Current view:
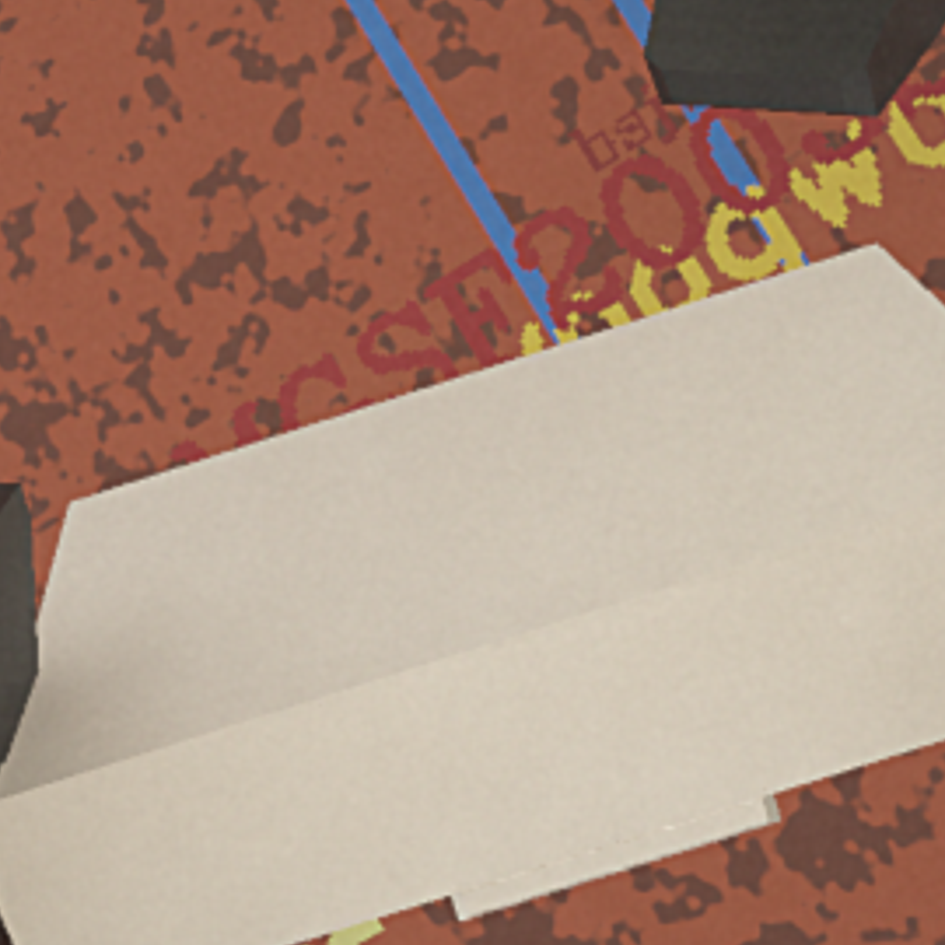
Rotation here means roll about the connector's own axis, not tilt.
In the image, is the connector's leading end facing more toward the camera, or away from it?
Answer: away

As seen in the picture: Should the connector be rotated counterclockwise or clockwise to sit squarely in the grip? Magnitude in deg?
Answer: 17.7 degrees clockwise

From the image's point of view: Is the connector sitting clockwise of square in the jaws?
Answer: no
